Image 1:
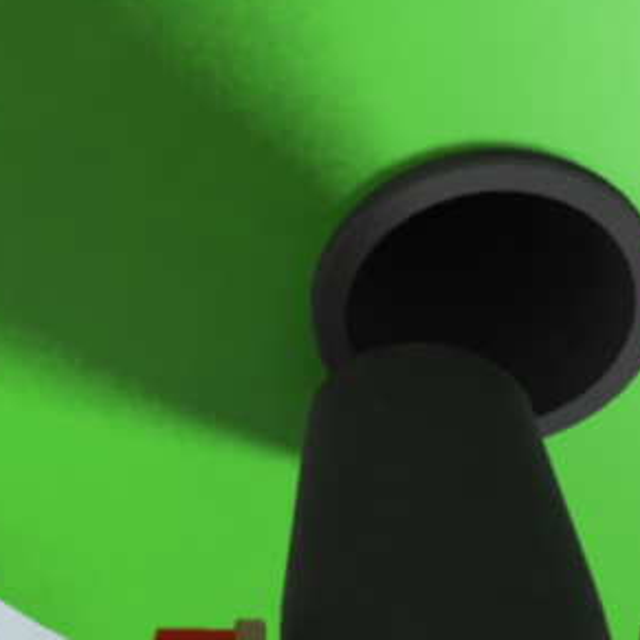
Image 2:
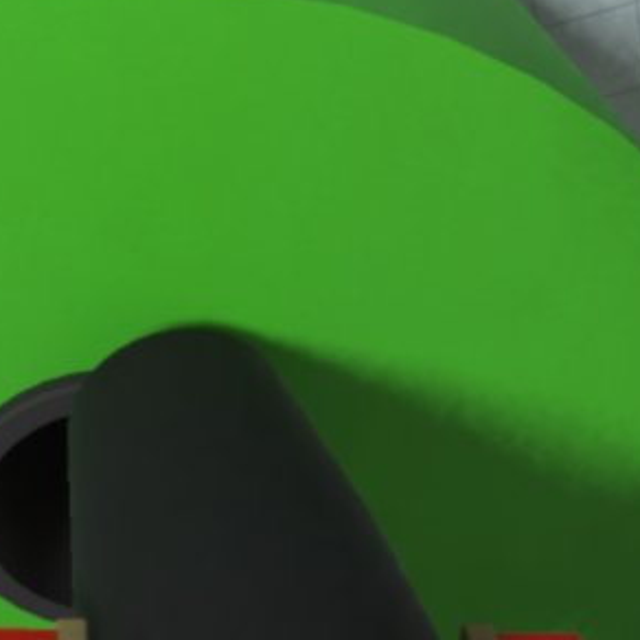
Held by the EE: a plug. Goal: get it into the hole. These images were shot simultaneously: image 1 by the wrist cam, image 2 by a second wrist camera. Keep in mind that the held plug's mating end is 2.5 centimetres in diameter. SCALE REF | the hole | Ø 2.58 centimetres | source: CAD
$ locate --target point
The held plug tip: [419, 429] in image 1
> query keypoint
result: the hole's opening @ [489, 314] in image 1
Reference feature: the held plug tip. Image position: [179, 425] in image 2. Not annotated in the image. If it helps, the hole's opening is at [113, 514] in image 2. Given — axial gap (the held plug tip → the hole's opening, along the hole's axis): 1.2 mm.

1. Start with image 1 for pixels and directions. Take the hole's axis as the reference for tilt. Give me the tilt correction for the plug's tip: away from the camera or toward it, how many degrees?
Away from the camera, 2.5°
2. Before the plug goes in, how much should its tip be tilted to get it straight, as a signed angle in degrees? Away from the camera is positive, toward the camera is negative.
+2.5°
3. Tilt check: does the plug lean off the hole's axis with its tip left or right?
right
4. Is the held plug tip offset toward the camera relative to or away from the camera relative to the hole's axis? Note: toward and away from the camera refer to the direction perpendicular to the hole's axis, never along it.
away
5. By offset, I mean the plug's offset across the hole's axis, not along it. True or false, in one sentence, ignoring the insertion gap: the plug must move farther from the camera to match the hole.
False, it must not move farther from the camera.
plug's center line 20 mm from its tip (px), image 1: [439, 617]
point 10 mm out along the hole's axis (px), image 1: [515, 388]
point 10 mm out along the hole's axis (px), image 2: [121, 598]
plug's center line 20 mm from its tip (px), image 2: [230, 586]
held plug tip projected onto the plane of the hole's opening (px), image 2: [178, 416]
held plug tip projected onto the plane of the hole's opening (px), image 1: [416, 420]
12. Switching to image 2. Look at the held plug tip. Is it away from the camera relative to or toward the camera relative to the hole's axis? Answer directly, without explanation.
toward
